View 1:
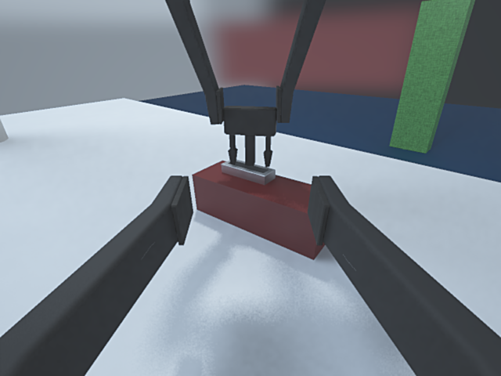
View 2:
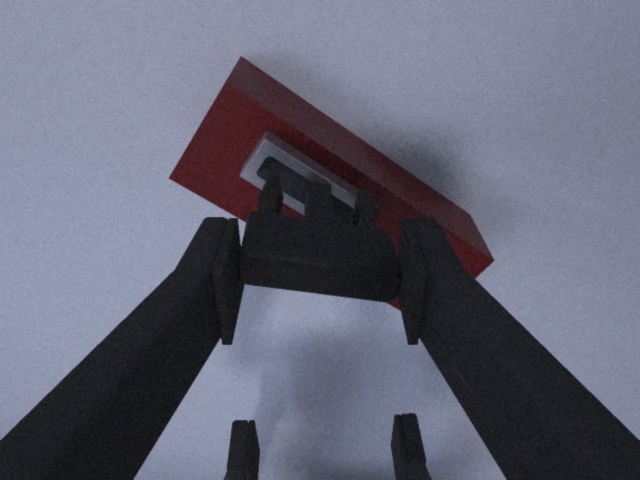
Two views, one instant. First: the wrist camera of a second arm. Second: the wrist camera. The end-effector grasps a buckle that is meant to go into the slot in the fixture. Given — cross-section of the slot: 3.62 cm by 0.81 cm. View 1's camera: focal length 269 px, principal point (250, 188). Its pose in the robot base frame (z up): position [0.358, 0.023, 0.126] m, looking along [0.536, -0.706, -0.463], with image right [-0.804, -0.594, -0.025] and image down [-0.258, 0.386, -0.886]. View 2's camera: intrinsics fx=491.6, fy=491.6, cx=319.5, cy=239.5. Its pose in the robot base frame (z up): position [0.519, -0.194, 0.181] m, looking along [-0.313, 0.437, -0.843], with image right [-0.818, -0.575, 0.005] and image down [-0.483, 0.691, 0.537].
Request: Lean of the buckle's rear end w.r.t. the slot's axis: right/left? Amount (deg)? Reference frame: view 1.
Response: Right, 0.7°

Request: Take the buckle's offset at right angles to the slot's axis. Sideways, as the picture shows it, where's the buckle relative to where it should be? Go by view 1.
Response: Too far right

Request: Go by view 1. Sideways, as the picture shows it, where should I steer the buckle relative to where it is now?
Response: Further left

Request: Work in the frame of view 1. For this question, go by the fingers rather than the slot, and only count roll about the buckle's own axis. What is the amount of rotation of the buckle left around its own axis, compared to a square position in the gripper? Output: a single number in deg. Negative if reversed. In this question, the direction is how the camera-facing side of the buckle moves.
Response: 10.2

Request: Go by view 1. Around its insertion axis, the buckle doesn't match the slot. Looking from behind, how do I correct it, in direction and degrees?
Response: Clockwise by 25.0°

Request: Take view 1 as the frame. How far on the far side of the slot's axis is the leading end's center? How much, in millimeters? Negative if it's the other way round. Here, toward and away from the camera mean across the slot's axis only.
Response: 1.4
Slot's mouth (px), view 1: (247, 166)
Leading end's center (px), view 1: (250, 164)
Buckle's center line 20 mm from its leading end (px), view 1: (250, 140)
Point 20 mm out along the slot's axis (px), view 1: (246, 142)
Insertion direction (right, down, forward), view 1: [0.02, 0.89, 0.46]
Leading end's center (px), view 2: (317, 192)
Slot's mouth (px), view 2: (310, 194)
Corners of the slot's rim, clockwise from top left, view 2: (268, 154), (363, 214), (348, 231), (254, 174)
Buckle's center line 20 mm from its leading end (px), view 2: (318, 225)
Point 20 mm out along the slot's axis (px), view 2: (309, 227)
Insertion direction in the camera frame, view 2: [0.00, -0.54, 0.84]
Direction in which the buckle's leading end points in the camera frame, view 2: [-0.02, -0.55, 0.84]
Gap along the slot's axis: 1.3 mm
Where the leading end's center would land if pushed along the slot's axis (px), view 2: (317, 190)
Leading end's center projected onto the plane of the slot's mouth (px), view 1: (250, 165)

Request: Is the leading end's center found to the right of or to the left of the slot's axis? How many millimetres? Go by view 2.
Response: Right, 2.3 mm

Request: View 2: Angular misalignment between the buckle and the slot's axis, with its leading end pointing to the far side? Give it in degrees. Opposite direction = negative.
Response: -0.5
